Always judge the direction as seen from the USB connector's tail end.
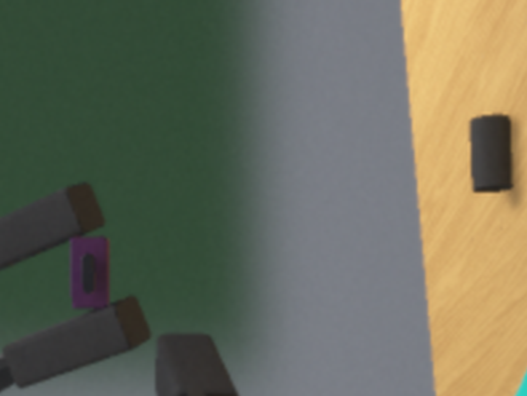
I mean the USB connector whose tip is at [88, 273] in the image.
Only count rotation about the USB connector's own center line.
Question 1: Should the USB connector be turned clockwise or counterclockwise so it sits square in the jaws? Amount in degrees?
Clockwise, 21°
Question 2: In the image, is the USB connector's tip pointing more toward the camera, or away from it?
Toward
